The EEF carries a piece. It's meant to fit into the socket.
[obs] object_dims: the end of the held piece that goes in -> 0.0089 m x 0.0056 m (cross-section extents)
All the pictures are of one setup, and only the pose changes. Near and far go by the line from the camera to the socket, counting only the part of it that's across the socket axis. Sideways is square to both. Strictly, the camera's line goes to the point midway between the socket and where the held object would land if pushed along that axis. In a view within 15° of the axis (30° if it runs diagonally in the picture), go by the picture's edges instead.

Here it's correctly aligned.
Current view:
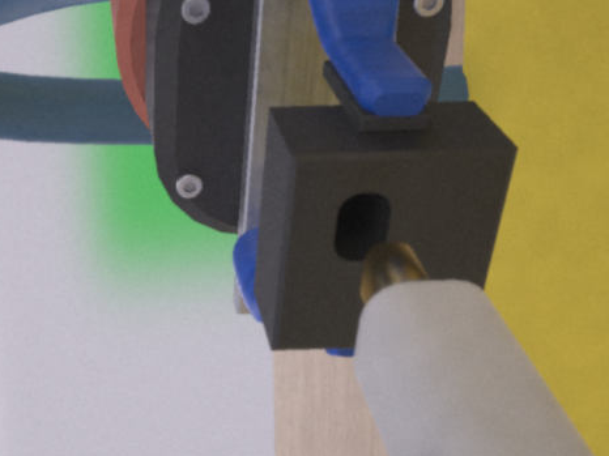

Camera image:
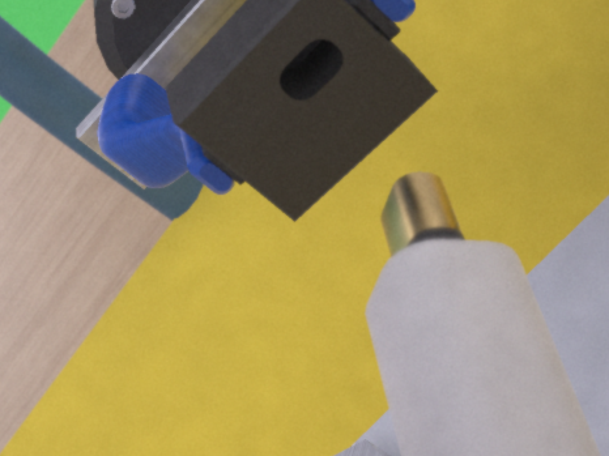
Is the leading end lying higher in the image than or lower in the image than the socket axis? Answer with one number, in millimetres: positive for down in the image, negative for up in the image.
-1.2
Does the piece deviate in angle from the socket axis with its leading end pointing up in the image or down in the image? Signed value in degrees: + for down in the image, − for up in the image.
-16
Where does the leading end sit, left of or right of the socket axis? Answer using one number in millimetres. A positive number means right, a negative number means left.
1.5
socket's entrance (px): (311, 70)

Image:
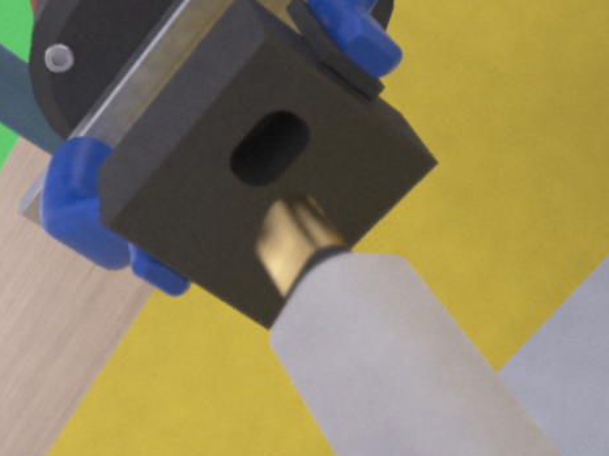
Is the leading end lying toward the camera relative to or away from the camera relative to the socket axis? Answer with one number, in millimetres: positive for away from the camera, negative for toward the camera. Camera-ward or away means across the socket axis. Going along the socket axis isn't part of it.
4.6
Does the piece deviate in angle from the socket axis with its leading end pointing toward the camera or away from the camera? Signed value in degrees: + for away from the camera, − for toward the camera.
-19
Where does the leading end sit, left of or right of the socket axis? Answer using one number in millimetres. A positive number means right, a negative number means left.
-1.8
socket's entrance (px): (269, 149)

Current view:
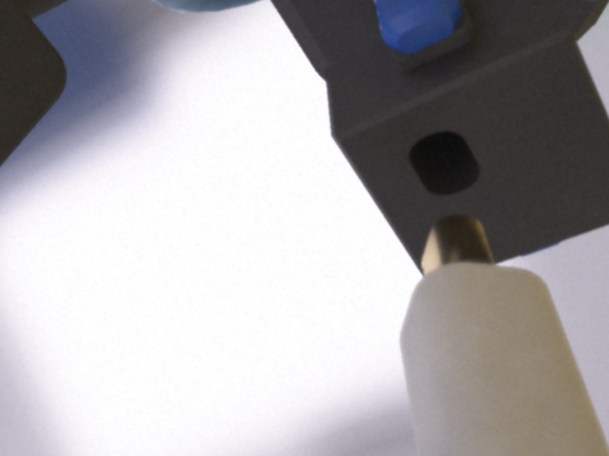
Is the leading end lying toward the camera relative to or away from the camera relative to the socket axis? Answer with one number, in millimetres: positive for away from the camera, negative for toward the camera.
2.4
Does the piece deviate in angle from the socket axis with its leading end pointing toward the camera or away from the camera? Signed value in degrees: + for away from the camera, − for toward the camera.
6
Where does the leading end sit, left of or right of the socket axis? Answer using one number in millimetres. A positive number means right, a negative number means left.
-1.2
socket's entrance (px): (444, 164)

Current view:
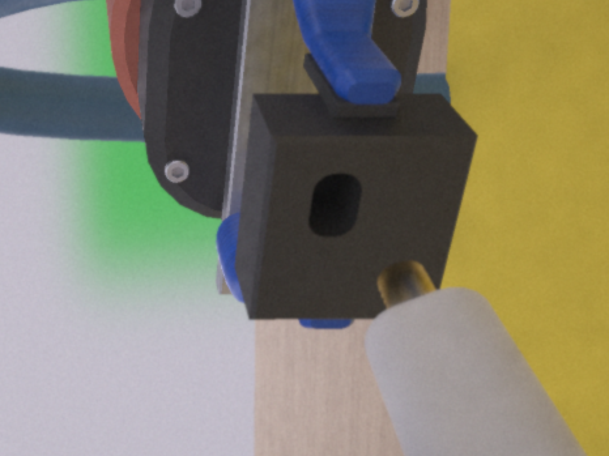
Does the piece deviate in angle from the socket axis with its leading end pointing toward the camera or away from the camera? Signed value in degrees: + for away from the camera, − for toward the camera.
5
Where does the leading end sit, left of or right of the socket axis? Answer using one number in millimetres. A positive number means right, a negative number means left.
3.0
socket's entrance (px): (334, 205)

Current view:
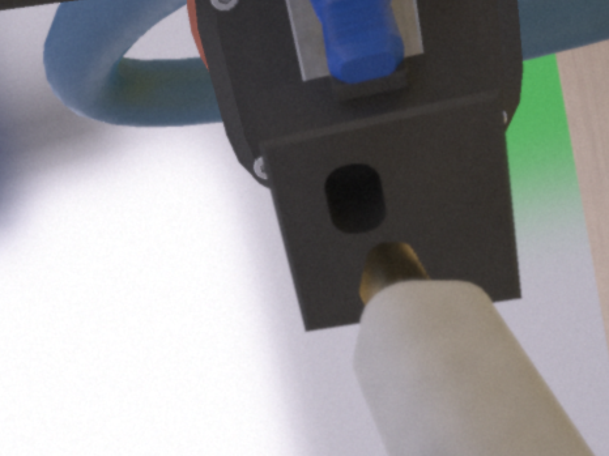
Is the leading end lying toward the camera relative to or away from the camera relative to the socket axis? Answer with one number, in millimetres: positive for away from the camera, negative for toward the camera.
5.0
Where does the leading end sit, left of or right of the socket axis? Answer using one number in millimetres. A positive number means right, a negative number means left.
2.1
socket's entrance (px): (355, 199)

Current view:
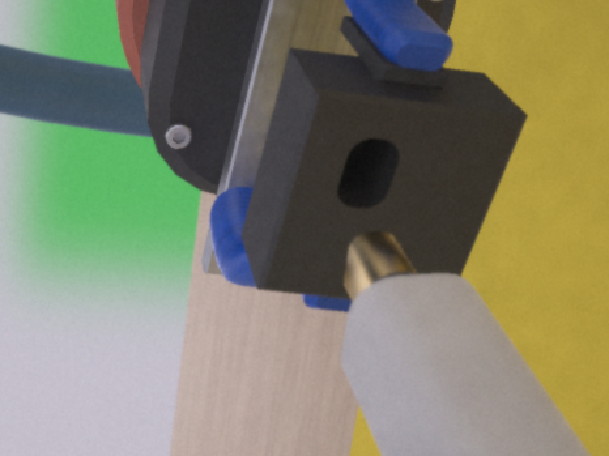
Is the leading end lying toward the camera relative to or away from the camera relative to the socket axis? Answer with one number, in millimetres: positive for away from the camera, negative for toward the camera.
0.8
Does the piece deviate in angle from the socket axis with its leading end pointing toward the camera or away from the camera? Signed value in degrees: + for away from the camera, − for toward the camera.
-3
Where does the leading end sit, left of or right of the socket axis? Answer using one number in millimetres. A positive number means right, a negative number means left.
-4.9
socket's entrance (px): (368, 174)

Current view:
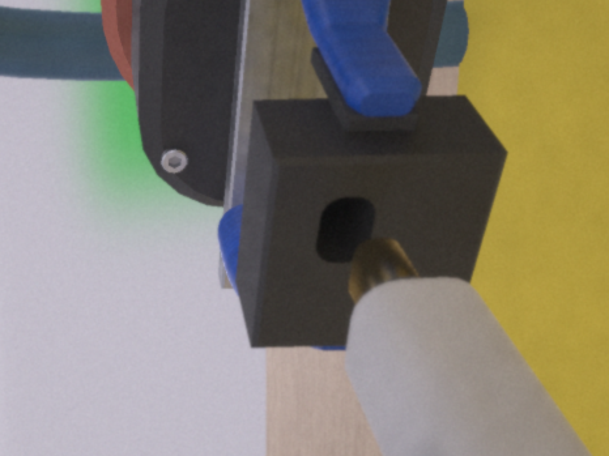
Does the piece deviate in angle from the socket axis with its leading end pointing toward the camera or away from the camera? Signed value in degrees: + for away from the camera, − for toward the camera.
2
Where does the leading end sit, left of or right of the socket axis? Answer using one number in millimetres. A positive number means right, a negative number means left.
1.4
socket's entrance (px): (345, 230)
